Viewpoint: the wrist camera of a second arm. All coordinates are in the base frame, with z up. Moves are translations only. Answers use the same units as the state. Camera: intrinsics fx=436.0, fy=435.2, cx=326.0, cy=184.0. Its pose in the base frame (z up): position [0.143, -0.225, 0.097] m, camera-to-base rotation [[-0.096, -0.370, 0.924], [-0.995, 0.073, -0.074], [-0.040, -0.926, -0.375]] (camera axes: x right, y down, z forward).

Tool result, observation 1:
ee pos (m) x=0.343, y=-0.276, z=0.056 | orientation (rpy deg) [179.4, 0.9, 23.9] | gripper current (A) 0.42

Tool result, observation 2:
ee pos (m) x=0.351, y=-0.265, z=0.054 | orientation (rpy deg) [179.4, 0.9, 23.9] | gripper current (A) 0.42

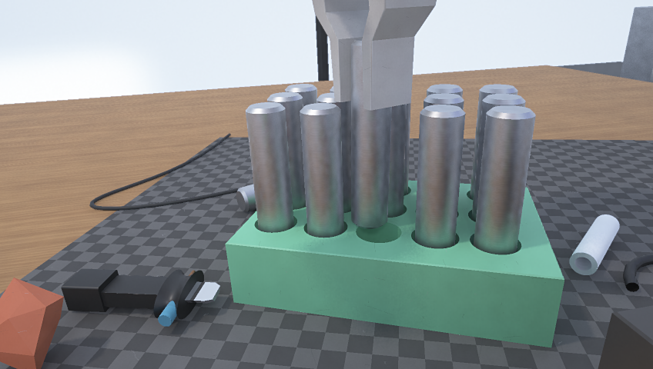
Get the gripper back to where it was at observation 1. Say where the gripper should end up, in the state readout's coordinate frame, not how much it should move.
x=0.343, y=-0.276, z=0.056
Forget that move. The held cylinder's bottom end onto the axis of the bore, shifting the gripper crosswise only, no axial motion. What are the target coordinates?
x=0.340, y=-0.268, z=0.054
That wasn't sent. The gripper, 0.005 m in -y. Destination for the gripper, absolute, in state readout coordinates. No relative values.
x=0.351, y=-0.270, z=0.054
